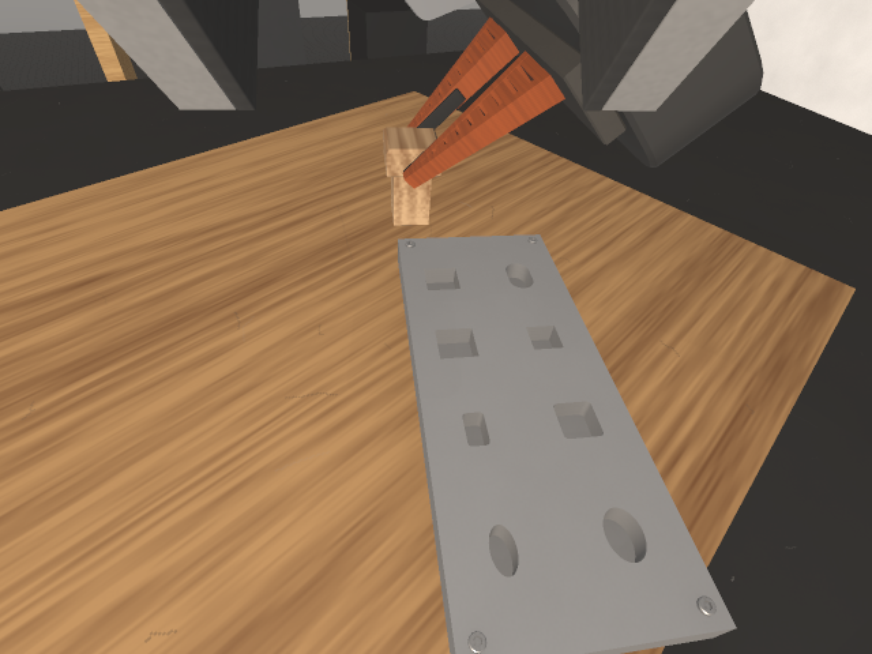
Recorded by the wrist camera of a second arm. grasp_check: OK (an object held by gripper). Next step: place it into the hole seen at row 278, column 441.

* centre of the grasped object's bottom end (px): (409, 215)
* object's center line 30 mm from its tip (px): (411, 140)
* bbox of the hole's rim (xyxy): [423, 267, 460, 290]
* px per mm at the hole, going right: 2.3
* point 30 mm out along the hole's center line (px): (447, 220)
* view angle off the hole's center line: 50 degrees
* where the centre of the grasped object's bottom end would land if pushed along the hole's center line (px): (407, 279)
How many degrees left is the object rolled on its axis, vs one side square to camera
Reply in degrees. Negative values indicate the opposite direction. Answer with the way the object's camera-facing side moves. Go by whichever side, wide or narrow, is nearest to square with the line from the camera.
-7
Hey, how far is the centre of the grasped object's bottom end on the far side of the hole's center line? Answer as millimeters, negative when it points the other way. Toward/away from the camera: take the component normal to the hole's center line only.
-2.1
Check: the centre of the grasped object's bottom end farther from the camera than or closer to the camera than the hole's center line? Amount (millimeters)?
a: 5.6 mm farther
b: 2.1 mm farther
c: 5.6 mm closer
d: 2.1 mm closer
d
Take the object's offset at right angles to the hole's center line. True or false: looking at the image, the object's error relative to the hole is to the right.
False
